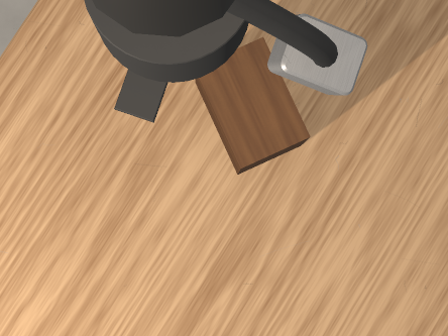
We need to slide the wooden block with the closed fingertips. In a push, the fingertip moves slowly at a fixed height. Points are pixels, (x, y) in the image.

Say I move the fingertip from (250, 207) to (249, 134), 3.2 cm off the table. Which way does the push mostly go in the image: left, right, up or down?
up

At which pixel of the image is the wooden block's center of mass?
(249, 108)

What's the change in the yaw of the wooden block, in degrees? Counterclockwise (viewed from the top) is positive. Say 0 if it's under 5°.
0
